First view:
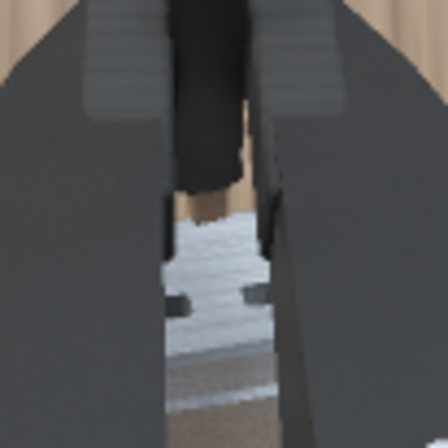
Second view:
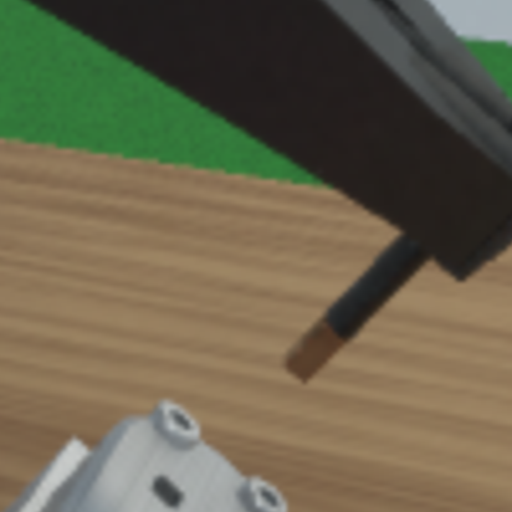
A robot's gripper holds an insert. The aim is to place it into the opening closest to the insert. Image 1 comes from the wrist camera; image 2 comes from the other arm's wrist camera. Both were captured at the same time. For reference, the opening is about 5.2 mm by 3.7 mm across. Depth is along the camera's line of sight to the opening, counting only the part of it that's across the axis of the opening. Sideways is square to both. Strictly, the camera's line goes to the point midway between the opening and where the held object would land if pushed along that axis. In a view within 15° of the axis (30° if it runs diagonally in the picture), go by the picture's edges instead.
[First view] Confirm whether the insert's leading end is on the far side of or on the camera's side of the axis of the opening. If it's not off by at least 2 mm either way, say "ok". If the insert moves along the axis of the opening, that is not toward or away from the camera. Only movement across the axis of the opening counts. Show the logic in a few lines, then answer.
The first view: leading end at (208, 212), opening at (172, 307)
The second view: leading end at (295, 369), opening at (167, 492)
Let g be the gap along the axis, d the offset away from the first view's camera, and s the offset to the right in the first view
s ≈ 2.9 mm
In the first view it looks 11.9 mm out along the axis: 0.52 g + 0.86 d - 0.02 s = 11.9
In the second view it looks 18.1 mm out along the axis: 0.91 g - 0.08 d - 0.41 s = 18.1
Solving: g = 21.3 mm, d = 1.0 mm
=> ok
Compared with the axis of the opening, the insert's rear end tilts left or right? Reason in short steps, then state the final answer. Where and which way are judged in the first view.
Leading end at (208, 212)
30 mm back along its center line: (208, 40)
If it were straight, that would be at (234, 38)
The difference has a component of 25.5 px left
At about 9.92 px/mm, that's 25.5 / 9.92 = 2.6 mm
Its rear end leans asin(2.6 / 30) = 5° that way, so its leading end points right
=> left
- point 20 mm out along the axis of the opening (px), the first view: (183, 223)
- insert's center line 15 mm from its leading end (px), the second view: (397, 264)
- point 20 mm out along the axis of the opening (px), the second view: (289, 367)
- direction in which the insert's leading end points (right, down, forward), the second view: [-0.59, 0.71, 0.38]
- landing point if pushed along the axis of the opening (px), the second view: (162, 503)
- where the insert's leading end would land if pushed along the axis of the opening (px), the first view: (194, 303)
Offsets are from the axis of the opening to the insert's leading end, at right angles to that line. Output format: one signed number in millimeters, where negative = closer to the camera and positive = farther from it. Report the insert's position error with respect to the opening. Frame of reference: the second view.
-3.0
